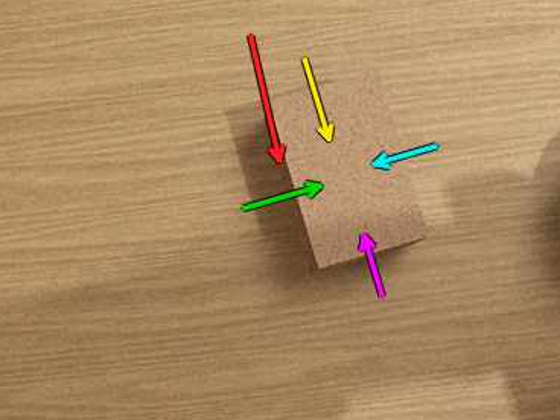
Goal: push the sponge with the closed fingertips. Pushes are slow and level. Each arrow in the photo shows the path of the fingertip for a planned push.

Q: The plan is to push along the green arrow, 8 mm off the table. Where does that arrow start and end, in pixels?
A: From [243, 208] to [320, 186]

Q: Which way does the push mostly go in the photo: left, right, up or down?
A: right

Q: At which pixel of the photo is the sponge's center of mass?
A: [342, 175]

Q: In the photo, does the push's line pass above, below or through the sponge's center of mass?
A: Through it

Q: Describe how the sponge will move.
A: It slides along with almost no turn.
